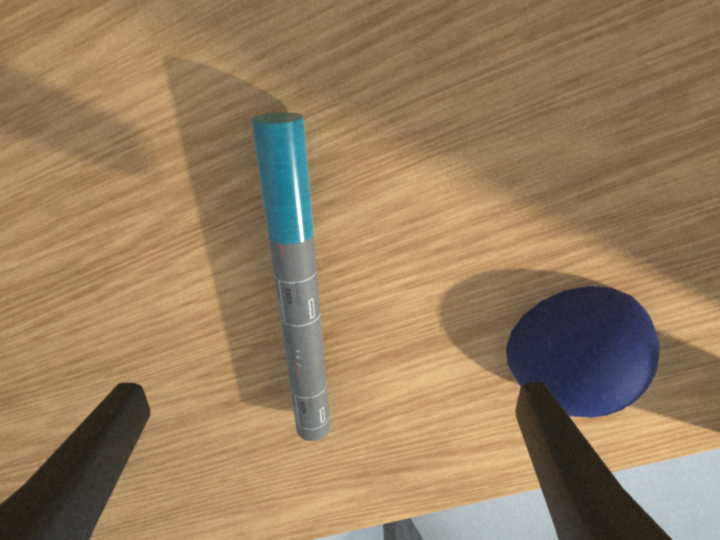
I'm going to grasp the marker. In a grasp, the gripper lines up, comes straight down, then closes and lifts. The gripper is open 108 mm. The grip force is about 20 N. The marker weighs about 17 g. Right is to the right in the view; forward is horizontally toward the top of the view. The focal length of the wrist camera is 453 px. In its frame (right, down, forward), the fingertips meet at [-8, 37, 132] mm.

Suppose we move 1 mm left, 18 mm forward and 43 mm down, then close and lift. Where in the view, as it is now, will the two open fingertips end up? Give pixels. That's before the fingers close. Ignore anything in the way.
[182, 269] and [489, 269]

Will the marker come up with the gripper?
No.

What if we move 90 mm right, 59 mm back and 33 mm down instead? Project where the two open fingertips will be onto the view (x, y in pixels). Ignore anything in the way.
[427, 442] and [687, 442]

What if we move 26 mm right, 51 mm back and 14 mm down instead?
[263, 467] and [552, 468]

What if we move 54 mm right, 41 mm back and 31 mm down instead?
[339, 415] and [613, 415]

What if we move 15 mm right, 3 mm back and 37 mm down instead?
[230, 329] and [527, 329]

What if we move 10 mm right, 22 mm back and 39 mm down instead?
[225, 363] and [503, 363]

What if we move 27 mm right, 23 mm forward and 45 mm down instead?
[261, 255] and [569, 254]

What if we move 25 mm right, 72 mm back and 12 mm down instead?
[266, 506] and [539, 507]
